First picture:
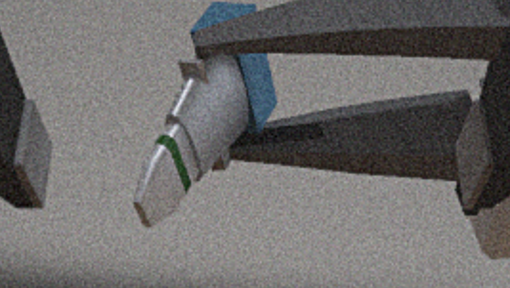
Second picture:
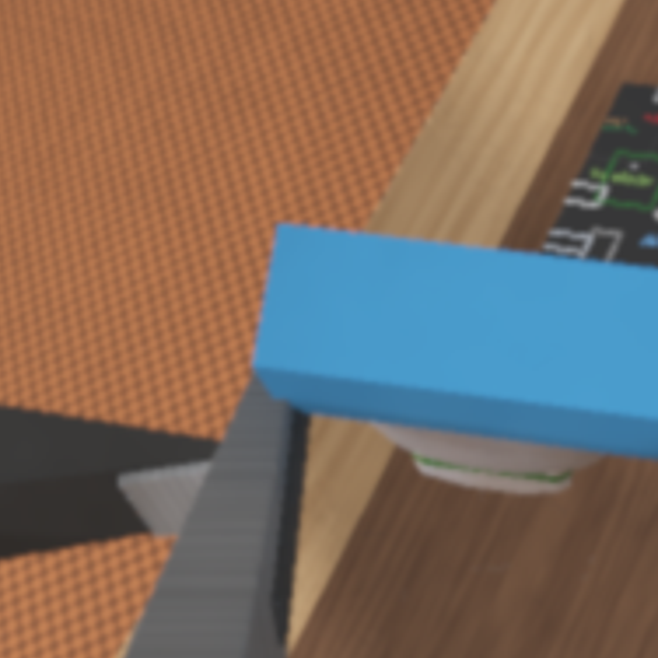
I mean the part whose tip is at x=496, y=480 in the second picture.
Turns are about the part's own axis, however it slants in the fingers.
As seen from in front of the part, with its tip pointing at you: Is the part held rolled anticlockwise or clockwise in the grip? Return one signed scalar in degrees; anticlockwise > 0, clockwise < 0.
8.8

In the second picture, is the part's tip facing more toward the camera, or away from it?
away

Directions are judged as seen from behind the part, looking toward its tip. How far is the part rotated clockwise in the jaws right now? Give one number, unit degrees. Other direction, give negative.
8.8

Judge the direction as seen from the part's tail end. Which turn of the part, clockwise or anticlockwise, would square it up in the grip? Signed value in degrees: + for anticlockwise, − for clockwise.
8.8

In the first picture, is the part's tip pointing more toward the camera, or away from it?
toward

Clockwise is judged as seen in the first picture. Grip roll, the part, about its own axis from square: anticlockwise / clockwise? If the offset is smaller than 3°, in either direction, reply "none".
anticlockwise
